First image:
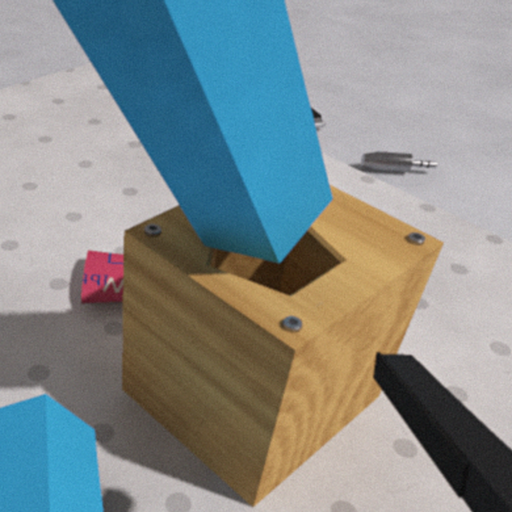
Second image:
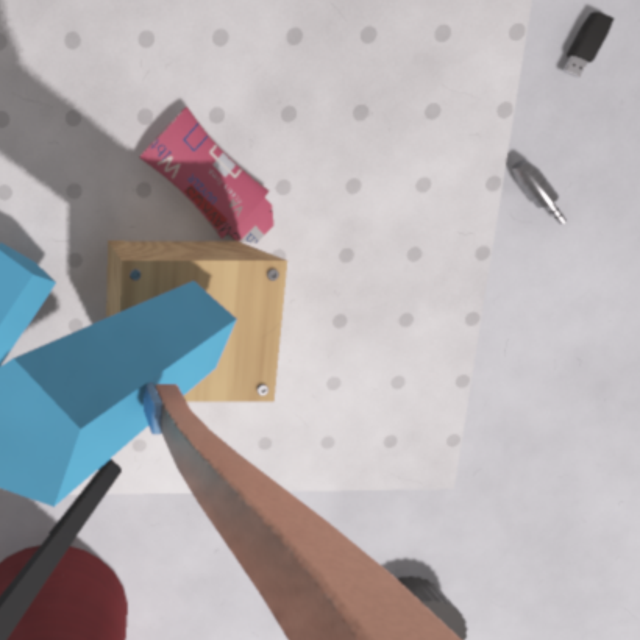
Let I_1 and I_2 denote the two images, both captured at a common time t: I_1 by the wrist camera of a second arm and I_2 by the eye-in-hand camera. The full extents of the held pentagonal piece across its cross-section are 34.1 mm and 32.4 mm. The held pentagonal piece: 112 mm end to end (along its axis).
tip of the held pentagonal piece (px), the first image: (261,206)
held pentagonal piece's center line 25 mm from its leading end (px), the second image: (165,342)

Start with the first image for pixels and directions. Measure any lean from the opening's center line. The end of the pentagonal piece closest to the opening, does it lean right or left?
It leans right.

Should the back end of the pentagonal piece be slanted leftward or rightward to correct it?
It should be slanted rightward.

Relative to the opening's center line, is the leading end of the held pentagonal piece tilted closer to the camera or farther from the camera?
farther

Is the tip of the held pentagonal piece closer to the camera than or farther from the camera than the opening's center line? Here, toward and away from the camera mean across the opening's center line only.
farther

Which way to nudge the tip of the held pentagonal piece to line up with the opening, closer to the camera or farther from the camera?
closer
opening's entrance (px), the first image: (271,248)
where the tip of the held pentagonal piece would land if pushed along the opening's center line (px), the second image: (185,320)
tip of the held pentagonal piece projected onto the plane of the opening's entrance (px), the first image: (256,235)
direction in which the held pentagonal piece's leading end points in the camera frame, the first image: [0.36, 0.39, 0.85]
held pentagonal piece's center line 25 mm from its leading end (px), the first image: (236,146)
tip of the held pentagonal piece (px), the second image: (191,327)
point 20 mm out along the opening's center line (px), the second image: (193,351)
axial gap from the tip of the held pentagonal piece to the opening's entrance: 9 mm
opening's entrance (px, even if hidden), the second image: (182,336)
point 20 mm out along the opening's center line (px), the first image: (285,181)

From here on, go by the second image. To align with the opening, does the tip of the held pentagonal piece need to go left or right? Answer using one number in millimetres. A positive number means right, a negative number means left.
-1

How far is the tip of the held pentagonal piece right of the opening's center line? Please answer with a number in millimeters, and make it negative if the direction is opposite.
1

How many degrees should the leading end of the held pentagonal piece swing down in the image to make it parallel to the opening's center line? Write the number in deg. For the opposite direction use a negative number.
0

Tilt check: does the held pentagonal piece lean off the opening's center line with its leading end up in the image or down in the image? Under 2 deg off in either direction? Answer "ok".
ok
